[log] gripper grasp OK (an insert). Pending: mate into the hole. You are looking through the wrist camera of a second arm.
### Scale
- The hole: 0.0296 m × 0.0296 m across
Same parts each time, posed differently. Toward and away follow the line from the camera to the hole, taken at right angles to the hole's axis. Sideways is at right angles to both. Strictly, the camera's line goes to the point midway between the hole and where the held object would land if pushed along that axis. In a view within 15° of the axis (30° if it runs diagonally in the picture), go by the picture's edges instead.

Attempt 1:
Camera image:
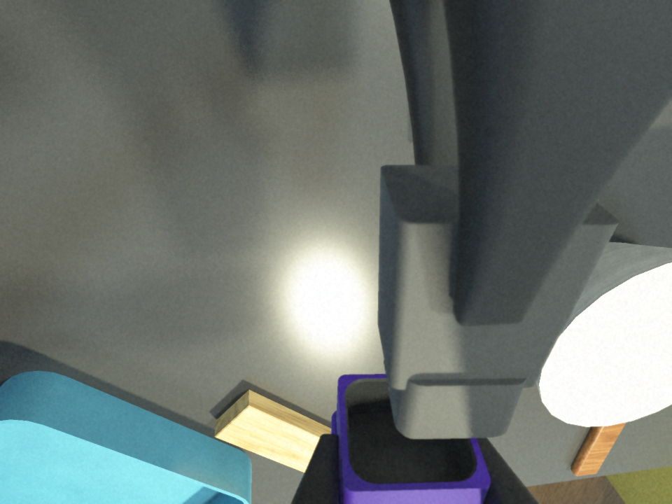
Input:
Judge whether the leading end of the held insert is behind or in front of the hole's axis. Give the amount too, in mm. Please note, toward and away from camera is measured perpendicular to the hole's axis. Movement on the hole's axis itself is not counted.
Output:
3.2 mm behind
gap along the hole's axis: 10.8 mm

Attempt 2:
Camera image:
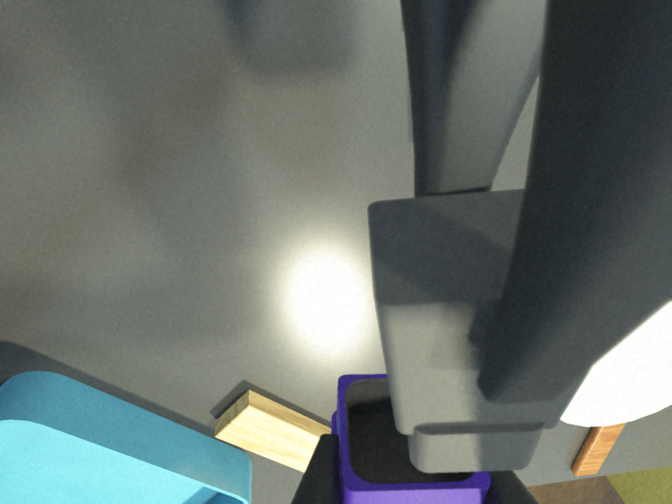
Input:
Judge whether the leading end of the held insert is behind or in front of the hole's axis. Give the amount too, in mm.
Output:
1.1 mm in front
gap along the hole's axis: 10.2 mm

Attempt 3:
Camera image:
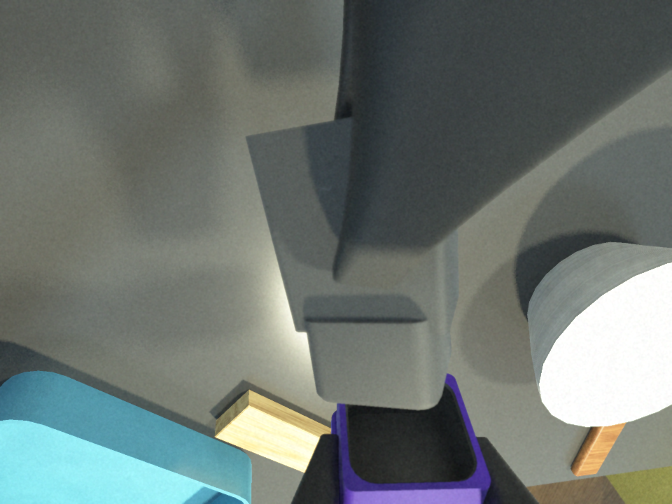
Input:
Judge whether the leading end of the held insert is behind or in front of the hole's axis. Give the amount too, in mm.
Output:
5.7 mm in front
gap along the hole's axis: 23.1 mm

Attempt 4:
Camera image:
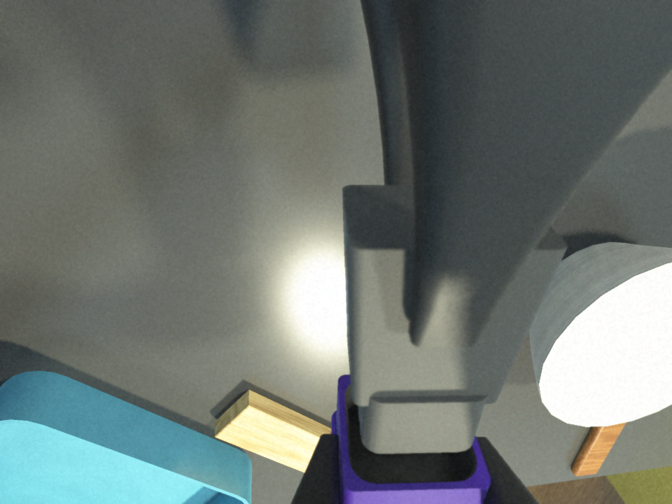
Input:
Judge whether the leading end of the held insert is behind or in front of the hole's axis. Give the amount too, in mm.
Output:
0.0 mm
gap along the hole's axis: 6.7 mm

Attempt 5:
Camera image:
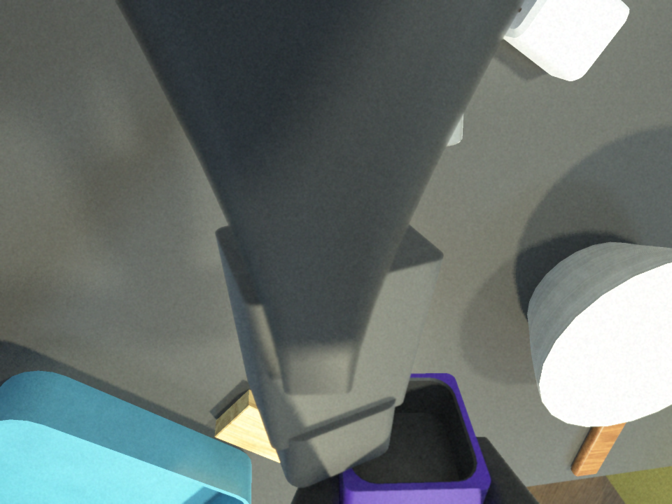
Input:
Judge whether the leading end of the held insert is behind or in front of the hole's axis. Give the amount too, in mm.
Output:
5.5 mm in front
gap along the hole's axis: 1.7 mm
